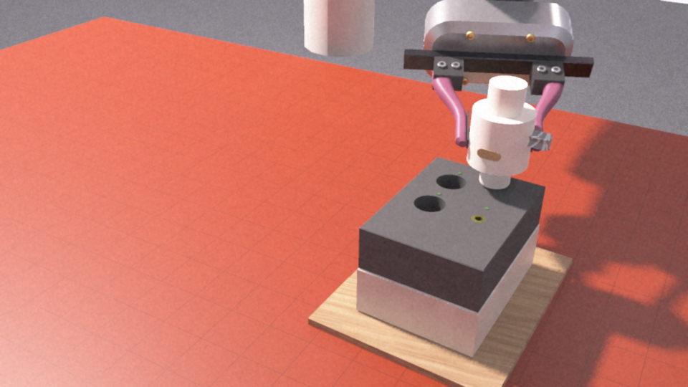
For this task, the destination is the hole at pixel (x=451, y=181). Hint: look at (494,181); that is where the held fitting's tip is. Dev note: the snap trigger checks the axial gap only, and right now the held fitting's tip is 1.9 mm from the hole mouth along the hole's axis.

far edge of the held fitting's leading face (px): (494,175)
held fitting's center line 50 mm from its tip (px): (506,97)
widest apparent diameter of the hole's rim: 31 px
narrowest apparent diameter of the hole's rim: 15 px
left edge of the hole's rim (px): (436,180)
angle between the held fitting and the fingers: 70 degrees
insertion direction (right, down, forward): [-0.01, 0.86, 0.51]
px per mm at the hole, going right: 1.8
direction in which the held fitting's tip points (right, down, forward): [-0.01, 0.85, 0.52]
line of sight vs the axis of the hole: 61 degrees
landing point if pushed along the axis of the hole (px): (493,184)
